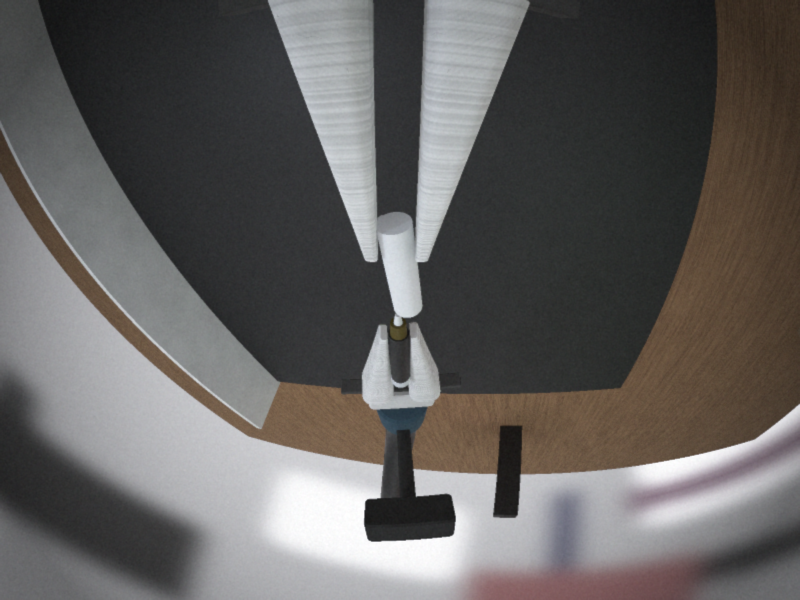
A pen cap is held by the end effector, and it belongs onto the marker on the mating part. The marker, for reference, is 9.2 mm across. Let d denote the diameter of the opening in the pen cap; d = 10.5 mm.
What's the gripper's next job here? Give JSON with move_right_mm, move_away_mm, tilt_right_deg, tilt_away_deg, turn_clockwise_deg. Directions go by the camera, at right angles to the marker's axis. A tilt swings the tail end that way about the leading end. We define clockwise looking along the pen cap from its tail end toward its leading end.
{"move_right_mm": -5.2, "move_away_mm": -0.2, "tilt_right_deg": 6, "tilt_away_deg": 3, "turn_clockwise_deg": 0}
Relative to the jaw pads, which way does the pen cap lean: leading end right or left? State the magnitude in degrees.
8° right
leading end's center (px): (408, 306)
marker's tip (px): (397, 314)
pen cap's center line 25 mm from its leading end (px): (402, 271)
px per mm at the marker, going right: 2.0
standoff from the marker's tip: 6.0 mm
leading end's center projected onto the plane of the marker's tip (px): (408, 314)
